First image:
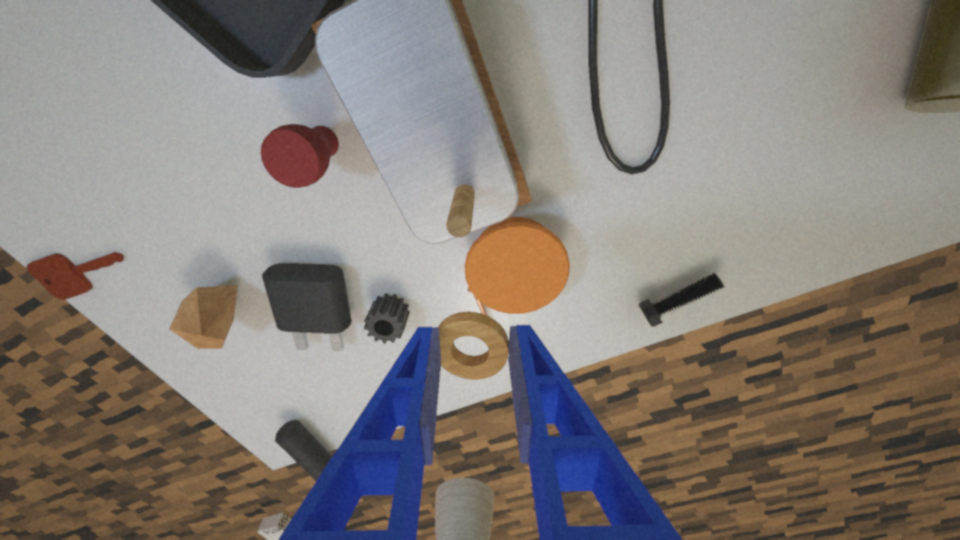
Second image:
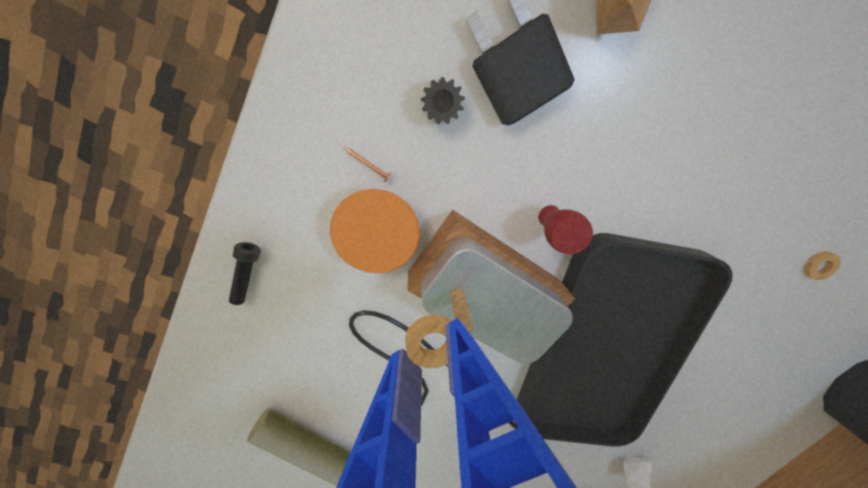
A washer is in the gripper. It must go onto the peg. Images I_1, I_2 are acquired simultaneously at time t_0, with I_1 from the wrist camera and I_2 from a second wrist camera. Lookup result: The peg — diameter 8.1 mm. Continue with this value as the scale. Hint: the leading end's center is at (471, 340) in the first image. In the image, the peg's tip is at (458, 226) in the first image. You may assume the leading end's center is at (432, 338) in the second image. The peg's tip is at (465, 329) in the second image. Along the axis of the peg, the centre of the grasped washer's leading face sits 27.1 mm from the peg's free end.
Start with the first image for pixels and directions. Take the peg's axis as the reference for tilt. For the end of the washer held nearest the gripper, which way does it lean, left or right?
left
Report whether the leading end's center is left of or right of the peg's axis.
right
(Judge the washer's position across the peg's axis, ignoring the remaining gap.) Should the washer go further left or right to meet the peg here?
left
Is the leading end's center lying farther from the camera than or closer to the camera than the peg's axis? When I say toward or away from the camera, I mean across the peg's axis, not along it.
farther
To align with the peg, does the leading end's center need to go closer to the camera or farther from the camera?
closer
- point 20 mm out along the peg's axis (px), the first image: (453, 256)
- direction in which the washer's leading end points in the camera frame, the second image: [-0.12, -0.33, 0.93]
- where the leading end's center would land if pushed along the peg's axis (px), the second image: (429, 300)
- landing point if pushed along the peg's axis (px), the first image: (475, 289)
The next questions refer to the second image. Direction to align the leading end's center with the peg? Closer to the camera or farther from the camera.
farther
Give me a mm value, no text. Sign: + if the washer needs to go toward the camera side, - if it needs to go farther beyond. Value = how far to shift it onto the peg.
-18.6
